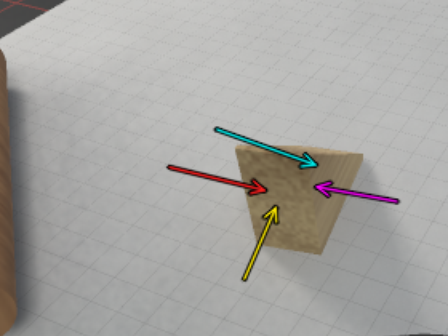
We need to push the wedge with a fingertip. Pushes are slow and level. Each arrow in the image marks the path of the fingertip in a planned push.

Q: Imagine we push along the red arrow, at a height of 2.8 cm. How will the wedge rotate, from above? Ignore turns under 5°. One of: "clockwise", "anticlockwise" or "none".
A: anticlockwise
